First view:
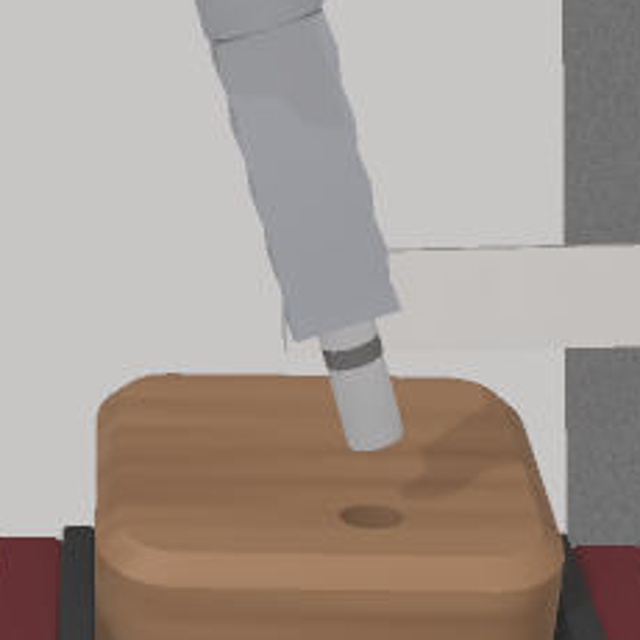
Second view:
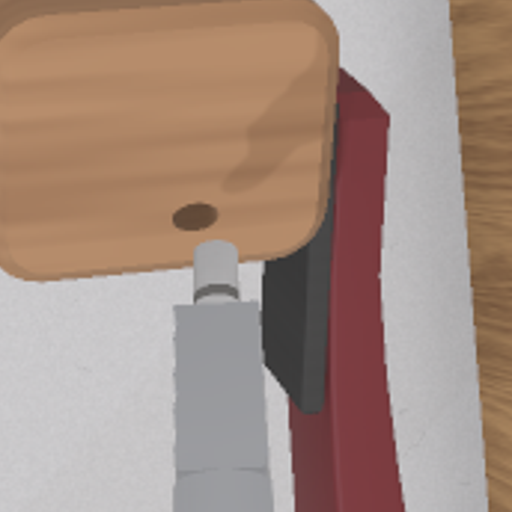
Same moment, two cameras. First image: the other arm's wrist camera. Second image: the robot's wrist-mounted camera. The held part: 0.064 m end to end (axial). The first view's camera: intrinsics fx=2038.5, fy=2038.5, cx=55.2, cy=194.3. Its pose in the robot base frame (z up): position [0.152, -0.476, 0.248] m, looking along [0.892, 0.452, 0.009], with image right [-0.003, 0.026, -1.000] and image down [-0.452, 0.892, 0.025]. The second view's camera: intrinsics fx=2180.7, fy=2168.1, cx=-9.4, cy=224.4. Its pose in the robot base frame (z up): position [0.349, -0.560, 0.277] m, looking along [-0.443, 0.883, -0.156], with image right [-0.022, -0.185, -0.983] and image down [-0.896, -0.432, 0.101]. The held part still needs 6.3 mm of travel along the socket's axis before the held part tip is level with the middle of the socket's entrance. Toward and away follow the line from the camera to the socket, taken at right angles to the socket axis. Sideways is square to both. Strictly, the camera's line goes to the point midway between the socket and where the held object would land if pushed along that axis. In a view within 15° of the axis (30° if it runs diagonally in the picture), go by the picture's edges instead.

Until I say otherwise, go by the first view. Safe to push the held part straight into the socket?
Not yet. Swing the held part's back end 15° right and 8° farther from the camera, pivoting on its tip. Twist it 7° clockwise, as seen from its back end. Then slide it straight in.
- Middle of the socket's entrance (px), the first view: (371, 516)
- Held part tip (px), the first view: (376, 439)
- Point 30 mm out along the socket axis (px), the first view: (406, 108)
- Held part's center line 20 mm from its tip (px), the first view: (310, 190)
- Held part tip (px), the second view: (215, 250)
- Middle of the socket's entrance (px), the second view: (195, 217)
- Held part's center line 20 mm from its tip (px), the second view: (219, 387)
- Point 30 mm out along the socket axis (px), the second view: (312, 385)
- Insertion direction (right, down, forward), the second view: [-0.21, -0.43, 0.88]
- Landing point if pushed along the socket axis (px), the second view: (193, 219)
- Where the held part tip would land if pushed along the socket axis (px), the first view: (369, 517)
